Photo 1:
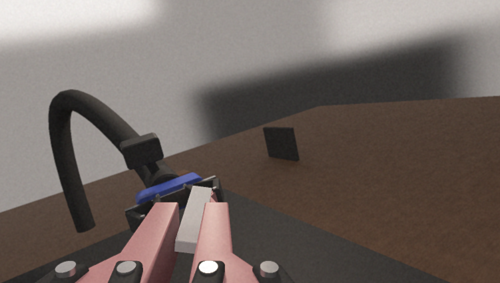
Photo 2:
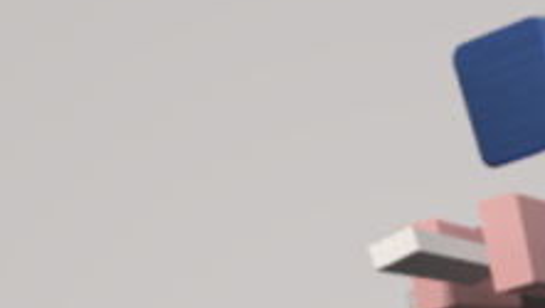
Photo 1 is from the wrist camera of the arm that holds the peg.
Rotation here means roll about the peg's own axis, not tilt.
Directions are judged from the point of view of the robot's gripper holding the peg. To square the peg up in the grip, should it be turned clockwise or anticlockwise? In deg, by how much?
8° anticlockwise
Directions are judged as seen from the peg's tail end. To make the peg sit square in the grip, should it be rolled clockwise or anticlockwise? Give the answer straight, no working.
Anticlockwise
